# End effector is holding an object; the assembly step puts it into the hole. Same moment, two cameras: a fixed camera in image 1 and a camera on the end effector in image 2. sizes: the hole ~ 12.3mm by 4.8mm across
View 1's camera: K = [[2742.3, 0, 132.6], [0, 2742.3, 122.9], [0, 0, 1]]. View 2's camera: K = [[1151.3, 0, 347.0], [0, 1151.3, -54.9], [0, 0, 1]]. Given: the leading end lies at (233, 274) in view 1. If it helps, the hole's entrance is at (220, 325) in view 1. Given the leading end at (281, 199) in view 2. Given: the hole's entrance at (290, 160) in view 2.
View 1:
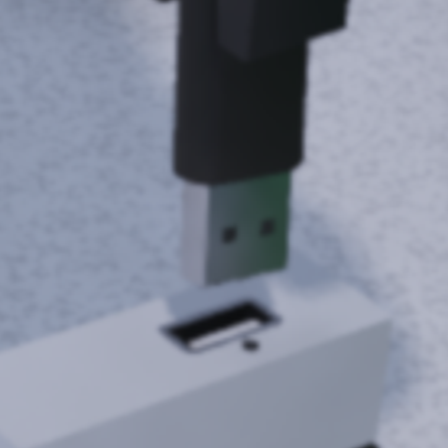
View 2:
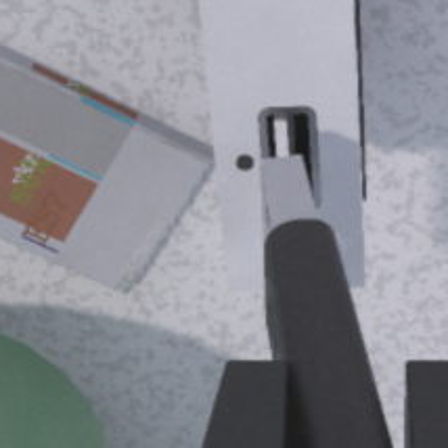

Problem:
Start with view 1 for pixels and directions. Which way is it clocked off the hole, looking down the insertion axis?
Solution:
Clockwise
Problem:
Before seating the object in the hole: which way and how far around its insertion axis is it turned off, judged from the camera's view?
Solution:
clockwise 2°
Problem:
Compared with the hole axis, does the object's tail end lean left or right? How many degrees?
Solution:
Left, 4 deg
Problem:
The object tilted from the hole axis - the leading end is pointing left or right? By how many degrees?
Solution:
Right, 4 deg
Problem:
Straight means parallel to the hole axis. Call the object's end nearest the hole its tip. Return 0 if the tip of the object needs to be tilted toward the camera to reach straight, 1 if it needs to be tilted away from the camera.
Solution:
1
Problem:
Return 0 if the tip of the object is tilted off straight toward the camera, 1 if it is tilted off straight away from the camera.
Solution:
0
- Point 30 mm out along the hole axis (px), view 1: (246, 87)
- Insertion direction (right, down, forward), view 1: [-0.08, 0.88, 0.47]
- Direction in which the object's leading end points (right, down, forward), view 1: [-0.03, 0.96, 0.28]
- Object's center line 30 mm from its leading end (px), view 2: (332, 424)
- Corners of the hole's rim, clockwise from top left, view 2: (265, 114), (308, 112), (314, 204), (273, 205)
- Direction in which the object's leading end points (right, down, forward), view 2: [-0.19, -0.45, 0.87]
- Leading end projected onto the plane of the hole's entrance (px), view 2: (284, 164)
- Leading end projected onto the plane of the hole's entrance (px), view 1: (228, 326)
